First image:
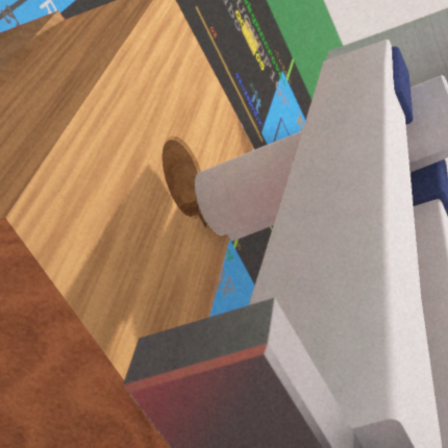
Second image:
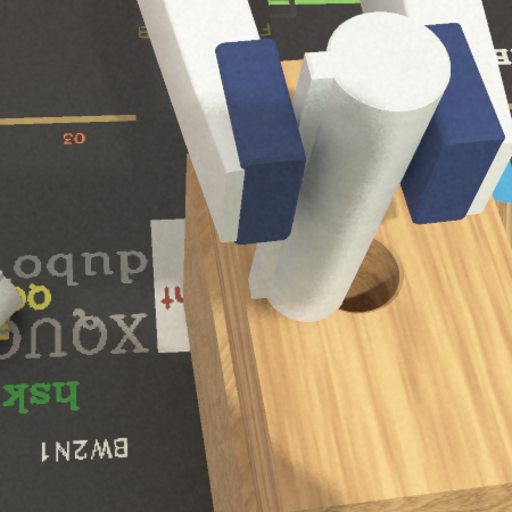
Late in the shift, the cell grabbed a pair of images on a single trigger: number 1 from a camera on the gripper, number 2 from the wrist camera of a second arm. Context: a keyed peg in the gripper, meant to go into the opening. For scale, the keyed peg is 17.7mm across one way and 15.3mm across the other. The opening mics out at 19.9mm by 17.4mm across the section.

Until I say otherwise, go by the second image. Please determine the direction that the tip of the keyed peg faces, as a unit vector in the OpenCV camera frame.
[-0.08, 0.40, 0.91]
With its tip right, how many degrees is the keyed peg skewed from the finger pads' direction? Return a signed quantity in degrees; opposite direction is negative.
-2
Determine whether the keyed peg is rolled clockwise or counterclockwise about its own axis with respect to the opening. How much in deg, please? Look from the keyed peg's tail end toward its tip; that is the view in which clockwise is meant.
counterclockwise, 1°
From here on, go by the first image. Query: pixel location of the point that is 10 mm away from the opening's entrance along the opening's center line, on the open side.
[226, 163]
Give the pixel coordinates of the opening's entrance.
[184, 177]
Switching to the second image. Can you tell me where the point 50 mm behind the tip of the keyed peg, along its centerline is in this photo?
[370, 108]
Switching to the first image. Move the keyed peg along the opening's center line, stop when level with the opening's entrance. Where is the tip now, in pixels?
[207, 204]
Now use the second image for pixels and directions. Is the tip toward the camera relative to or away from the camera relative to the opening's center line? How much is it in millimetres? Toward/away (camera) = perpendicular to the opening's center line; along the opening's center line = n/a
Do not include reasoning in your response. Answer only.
toward, 6.6 mm
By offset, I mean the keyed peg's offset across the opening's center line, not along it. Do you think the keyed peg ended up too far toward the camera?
Yes
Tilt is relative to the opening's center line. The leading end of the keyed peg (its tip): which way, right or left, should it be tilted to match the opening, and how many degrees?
Right, 3°
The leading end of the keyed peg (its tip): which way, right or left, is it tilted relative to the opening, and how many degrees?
Left, 3°
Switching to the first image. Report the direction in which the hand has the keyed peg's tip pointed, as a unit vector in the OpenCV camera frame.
[-0.92, 0.37, 0.11]
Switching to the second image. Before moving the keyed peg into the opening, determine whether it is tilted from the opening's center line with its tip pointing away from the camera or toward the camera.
away
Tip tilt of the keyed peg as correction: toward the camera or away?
As correction, the tip should be tilted 3° toward the camera.
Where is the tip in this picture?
[304, 284]
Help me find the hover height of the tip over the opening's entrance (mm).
0.7 mm
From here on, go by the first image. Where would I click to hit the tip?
[210, 204]
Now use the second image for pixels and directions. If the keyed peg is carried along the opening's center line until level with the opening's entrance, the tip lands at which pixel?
[303, 286]
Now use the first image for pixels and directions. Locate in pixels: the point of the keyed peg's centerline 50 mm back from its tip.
[415, 123]
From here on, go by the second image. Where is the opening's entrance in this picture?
[353, 269]
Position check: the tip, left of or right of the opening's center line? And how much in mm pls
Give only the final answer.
left, 7.9 mm
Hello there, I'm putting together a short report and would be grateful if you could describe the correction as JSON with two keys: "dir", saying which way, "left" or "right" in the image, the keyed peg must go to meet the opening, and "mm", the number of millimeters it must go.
{"dir": "right", "mm": 7.9}
